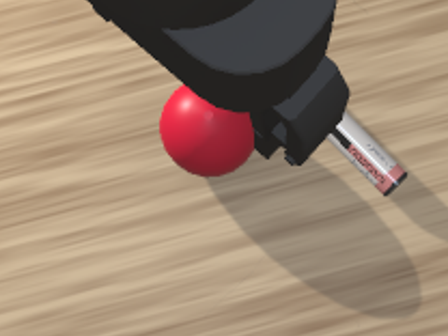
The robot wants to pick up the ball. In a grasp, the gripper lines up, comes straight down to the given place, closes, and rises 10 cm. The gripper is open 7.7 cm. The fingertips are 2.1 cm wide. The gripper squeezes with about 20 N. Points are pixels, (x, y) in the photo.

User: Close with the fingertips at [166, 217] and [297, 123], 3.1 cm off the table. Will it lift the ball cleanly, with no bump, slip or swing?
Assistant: No
